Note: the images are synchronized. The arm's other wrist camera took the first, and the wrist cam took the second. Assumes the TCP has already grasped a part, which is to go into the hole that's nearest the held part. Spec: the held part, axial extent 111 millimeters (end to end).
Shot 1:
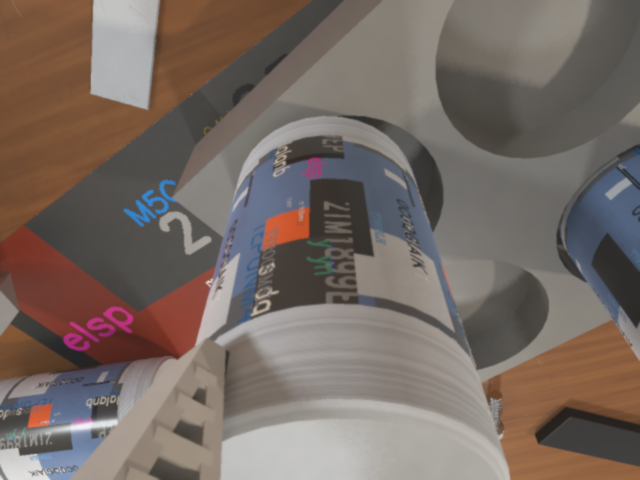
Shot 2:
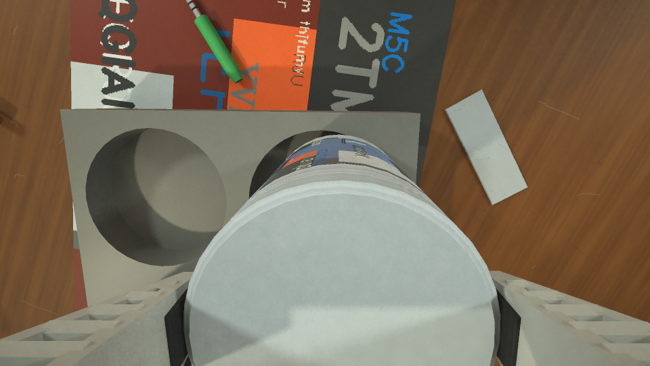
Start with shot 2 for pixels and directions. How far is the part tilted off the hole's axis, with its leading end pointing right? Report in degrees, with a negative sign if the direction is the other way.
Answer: 0
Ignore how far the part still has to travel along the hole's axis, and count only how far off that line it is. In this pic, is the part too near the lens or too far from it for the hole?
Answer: Too near
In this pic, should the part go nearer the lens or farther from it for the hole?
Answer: Farther
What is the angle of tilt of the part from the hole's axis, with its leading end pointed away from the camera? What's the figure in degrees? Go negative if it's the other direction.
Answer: 0
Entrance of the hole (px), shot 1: (346, 207)
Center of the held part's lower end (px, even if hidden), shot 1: (326, 197)
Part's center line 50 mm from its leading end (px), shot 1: (328, 289)
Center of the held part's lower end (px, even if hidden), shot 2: (338, 199)
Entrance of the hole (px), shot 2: (320, 203)
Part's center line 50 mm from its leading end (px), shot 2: (338, 234)
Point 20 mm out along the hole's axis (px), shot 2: (318, 214)
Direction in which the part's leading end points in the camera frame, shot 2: [0.03, -0.21, 0.98]
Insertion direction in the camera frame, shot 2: [0.03, -0.21, 0.98]
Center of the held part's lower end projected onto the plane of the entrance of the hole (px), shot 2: (338, 199)
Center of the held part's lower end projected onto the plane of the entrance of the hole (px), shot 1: (326, 196)
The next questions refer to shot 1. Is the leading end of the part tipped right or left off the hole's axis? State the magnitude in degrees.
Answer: 0°
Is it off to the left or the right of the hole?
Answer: left
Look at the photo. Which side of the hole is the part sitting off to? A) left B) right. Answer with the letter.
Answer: A
